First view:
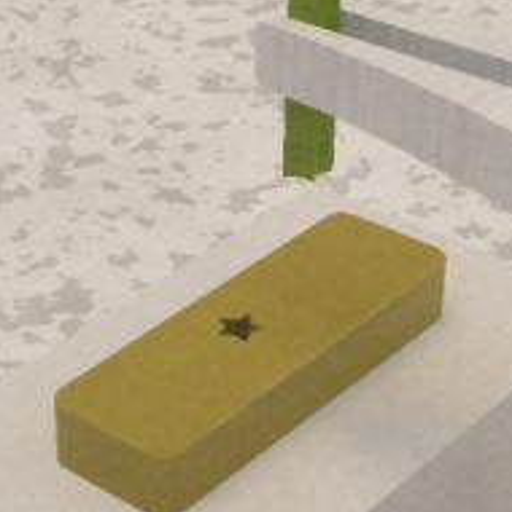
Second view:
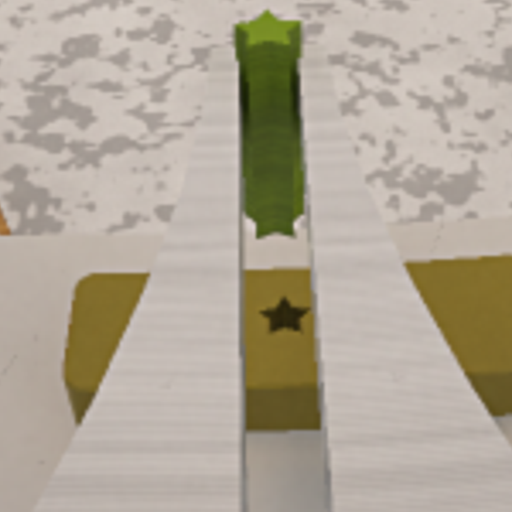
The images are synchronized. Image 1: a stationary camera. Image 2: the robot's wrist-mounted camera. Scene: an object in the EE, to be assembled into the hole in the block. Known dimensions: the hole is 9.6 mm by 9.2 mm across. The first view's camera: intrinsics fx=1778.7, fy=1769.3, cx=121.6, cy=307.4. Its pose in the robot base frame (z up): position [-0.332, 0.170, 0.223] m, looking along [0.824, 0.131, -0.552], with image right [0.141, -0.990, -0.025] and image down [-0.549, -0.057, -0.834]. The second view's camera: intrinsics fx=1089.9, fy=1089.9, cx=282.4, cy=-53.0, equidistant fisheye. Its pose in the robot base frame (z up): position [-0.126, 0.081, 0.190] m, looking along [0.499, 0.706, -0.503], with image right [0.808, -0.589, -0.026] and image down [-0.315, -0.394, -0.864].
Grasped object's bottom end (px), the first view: x=305, y=170
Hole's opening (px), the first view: x=239, y=326
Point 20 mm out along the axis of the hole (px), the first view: x=240, y=237
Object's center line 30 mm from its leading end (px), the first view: x=311, y=10
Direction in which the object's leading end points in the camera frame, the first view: [0.02, 0.83, 0.55]
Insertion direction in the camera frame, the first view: [0.02, 0.83, 0.55]
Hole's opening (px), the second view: x=284, y=315
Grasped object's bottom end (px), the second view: x=275, y=220
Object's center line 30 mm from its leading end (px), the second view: x=268, y=63
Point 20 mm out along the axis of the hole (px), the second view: x=281, y=242
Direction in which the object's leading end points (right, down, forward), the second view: [0.02, 0.86, 0.50]
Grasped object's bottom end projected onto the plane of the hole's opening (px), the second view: x=281, y=378
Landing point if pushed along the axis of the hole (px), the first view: x=298, y=357
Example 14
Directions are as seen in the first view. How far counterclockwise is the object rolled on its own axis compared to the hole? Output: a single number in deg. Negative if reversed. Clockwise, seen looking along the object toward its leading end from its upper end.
0
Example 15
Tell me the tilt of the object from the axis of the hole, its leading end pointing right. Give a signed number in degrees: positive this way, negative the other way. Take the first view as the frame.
0
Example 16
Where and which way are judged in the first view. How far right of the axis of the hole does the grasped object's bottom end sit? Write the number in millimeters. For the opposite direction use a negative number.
+11.3
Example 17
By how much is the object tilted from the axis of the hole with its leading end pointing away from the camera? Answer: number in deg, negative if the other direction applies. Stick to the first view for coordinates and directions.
0
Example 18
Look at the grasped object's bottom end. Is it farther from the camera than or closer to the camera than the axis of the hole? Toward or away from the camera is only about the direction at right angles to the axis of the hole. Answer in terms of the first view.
Closer
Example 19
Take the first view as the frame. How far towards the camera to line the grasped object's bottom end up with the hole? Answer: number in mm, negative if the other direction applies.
-9.9
